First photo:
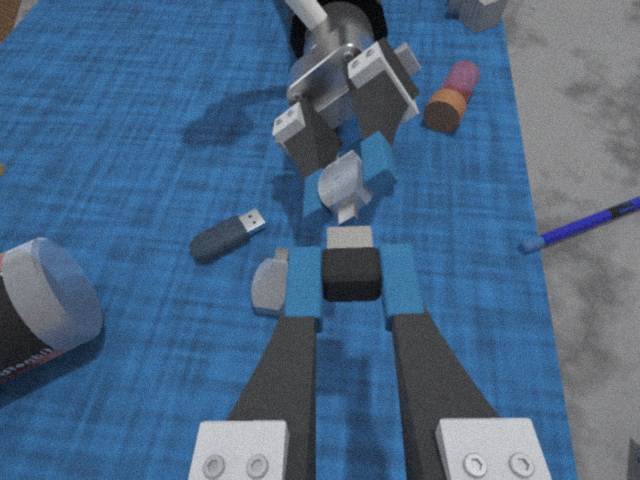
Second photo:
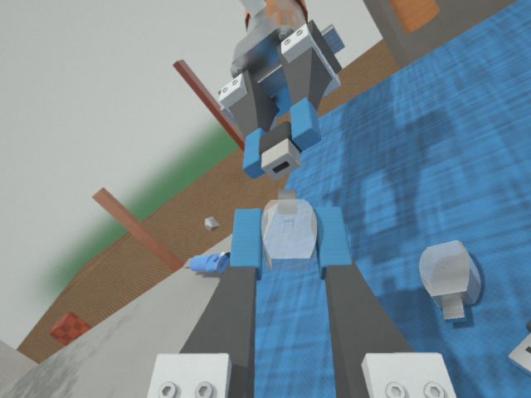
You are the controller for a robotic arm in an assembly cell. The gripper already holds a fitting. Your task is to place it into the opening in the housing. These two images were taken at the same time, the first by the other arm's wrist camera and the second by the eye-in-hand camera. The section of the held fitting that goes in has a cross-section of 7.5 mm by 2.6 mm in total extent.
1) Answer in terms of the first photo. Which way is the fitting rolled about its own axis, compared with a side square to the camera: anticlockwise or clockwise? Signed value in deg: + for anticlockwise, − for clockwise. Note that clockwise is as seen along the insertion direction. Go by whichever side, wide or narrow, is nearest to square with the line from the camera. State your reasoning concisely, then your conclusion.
Across its tip, its midline runs from (340, 226) to (356, 217)
Square to the camera, that would run from (338, 222) to (358, 221)
So it's rolled about 33° clockwise
=> -33
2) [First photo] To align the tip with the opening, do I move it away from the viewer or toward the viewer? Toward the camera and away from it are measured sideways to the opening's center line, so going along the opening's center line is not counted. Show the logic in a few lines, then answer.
The first photo: tip at (348, 222), opening at (349, 236)
The second photo: tip at (286, 191), opening at (280, 167)
Let g be the gap along the axis, d the offset away from the first photo's camera, and s the offset to the right in the first photo
s ≈ 0.0 mm
In the first photo it looks 5.4 mm out along the axis: 0.71 g - 0.71 d = 5.4
In the second photo it looks 10.2 mm out along the axis: 0.63 g + 0.65 d + 0.42 s = 10.2
Solving: g = 11.8 mm, d = 4.2 mm
=> toward
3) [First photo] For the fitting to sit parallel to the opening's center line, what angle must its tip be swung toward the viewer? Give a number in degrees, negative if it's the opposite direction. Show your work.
Tip at (348, 222)
30 mm back along its center line: (345, 174)
If it were straight, that would be at (345, 174)
The difference has a component of 0.0 px toward the viewer
At about 1.91 px/mm, that's 0.0 / 1.91 = 0.0 mm
Its tail end leans asin(0.0 / 30) = 0° that way
=> 0
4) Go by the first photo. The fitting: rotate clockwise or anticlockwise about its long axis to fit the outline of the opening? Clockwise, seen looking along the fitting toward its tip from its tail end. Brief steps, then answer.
Across its tip, its midline runs from (340, 226) to (356, 217)
Matched to the opening, that would run from (338, 222) to (358, 221)
So it's rolled about 35° clockwise
=> anticlockwise
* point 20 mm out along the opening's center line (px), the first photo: (347, 199)
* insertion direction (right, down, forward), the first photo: [-0.01, 0.71, -0.70]
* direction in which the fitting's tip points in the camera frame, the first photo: [-0.01, 0.71, -0.70]
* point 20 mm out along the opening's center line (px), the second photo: (281, 198)
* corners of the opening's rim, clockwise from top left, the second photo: (271, 169), (286, 160), (290, 165), (275, 173)
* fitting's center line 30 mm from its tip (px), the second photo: (289, 247)
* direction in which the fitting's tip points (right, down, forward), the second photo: [0.02, -0.70, 0.71]
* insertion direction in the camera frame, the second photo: [0.02, -0.70, 0.71]
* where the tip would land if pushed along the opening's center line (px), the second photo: (286, 173)
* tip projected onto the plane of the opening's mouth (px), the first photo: (349, 244)
